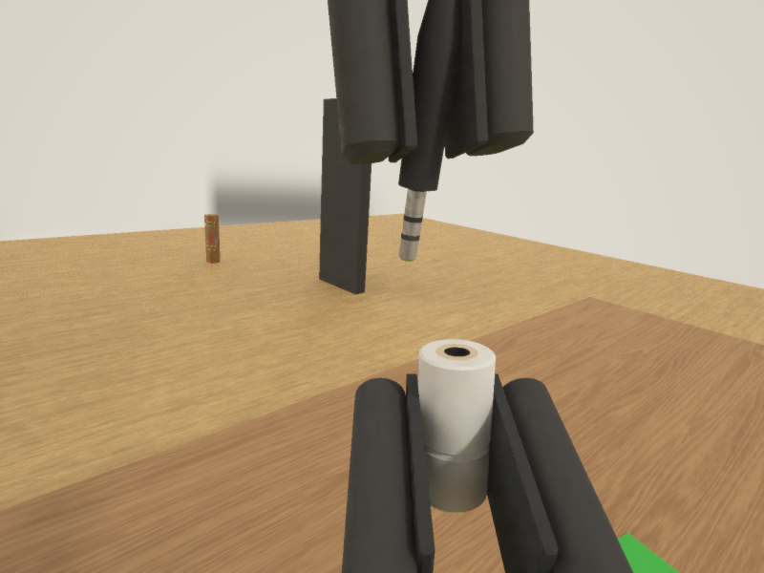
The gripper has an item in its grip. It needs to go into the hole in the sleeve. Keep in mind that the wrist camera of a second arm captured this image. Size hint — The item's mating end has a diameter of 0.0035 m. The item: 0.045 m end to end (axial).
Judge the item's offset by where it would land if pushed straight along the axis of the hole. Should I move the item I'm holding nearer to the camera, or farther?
I should move it nearer.
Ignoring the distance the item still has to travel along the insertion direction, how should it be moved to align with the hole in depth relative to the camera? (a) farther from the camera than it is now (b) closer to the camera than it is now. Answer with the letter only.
b
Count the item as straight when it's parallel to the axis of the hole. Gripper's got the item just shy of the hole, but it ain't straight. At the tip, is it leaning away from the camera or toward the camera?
Away
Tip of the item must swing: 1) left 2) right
2
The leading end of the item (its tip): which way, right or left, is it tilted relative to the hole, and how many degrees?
Left, 8°
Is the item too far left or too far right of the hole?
left
